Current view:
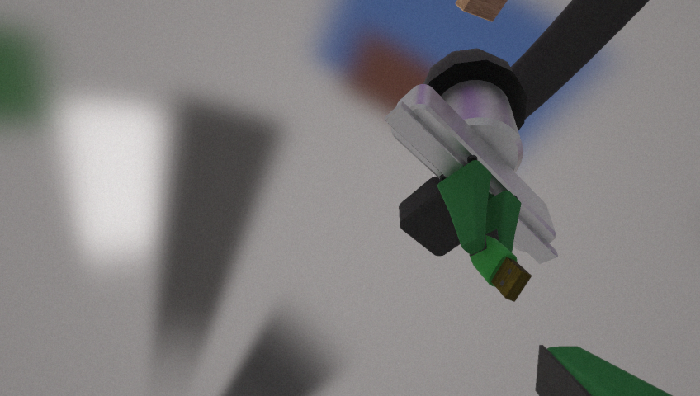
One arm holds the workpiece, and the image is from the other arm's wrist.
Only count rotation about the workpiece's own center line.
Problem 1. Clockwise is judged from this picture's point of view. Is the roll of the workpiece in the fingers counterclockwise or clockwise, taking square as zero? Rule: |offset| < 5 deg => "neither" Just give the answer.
counterclockwise
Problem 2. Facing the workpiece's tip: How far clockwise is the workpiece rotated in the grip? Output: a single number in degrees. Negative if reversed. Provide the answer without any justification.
-17
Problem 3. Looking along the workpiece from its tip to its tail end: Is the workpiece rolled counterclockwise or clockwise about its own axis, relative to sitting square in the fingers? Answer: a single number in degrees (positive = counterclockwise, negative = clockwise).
17
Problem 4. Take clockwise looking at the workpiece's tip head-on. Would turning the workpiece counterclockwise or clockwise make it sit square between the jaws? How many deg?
clockwise, 17 deg
